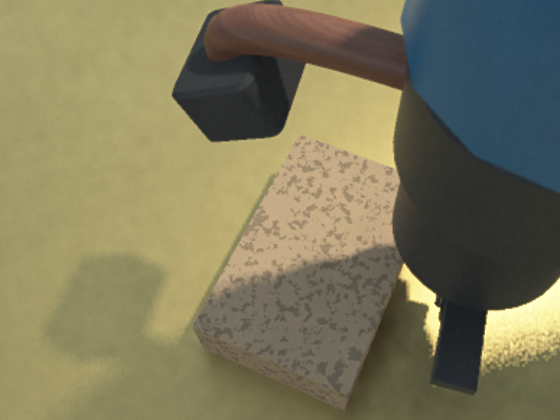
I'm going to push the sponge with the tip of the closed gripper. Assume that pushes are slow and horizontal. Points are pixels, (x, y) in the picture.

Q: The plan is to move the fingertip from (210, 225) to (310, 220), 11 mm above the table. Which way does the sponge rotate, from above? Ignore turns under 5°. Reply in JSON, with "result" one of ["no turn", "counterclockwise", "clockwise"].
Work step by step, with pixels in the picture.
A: In the picture, it goes mostly right.
The center of mass is at (320, 264).
The push's line passes above the center of mass.
Pushing right, above the center of mass, turns it clockwise.
Answer: {"result": "clockwise"}
